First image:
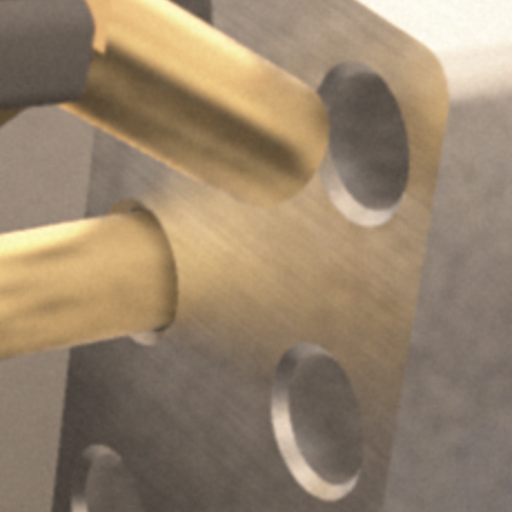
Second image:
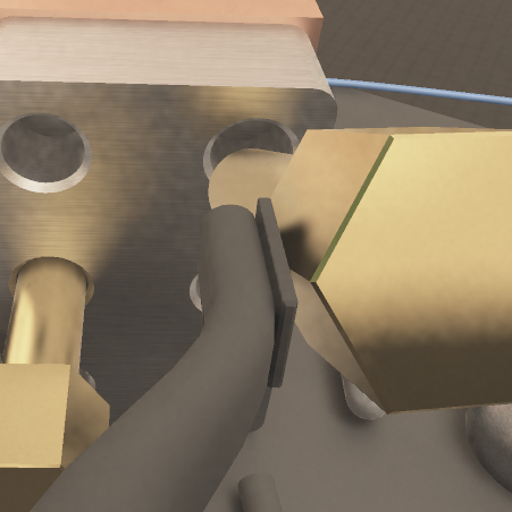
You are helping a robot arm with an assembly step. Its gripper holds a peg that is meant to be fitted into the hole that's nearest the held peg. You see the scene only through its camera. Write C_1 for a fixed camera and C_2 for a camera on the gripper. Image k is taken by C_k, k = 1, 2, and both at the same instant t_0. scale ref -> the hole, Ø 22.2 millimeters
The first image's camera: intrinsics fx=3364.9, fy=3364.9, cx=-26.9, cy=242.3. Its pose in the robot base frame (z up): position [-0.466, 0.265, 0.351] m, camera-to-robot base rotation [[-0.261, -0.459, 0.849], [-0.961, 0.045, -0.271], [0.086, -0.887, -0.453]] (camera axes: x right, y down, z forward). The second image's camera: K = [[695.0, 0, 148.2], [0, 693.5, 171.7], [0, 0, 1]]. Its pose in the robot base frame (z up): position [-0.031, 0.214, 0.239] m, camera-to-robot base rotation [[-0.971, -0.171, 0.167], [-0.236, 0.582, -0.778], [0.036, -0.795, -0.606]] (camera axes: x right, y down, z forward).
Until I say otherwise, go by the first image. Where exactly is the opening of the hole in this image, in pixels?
(359, 143)

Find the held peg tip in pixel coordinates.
(278, 147)

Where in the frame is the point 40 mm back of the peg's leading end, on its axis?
(127, 60)

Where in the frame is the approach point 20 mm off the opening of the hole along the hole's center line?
(253, 162)

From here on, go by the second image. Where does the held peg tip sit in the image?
(247, 190)

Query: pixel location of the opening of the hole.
(252, 159)

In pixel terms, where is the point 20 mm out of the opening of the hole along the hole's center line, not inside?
(262, 208)

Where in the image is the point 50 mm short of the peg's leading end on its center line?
(326, 220)

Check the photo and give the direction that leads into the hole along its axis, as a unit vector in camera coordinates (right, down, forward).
[-0.01, -0.61, 0.79]

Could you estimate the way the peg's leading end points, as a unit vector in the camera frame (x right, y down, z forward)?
[-0.14, -0.08, 0.99]

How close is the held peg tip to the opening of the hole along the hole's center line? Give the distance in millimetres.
13.5 mm

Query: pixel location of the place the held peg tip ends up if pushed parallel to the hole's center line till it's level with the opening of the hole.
(241, 158)

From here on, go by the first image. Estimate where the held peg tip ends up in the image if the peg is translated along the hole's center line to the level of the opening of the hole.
(349, 135)

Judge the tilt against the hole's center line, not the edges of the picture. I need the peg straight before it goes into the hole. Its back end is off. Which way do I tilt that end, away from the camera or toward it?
Away from the camera.

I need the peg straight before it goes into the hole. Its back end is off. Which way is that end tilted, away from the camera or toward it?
Toward the camera.

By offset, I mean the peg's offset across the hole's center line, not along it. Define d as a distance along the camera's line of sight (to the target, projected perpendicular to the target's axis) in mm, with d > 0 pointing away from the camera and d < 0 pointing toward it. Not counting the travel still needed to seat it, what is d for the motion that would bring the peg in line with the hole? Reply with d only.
-2.4

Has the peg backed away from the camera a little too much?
Yes

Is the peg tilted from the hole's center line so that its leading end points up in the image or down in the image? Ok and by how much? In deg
Down, 24.0°

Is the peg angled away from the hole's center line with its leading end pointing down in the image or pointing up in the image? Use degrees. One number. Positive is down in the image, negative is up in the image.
24.0
